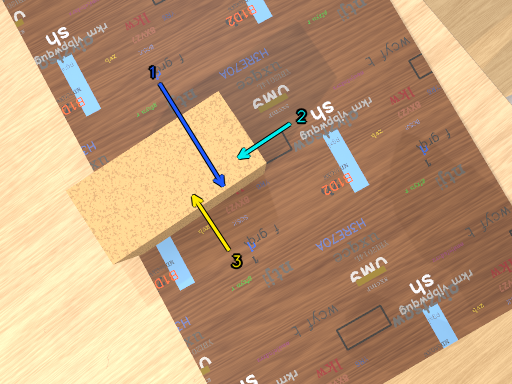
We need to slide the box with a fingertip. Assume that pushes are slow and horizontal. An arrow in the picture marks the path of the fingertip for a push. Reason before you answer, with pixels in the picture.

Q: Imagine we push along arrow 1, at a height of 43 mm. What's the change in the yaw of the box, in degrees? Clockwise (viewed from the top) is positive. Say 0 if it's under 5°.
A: Center of mass: (176, 181)
Path: (160, 84) to (222, 184)
Looking along the push, its line passes 28 mm left of the center of mass.
Pushing on the left turns it clockwise.
Answer: 47
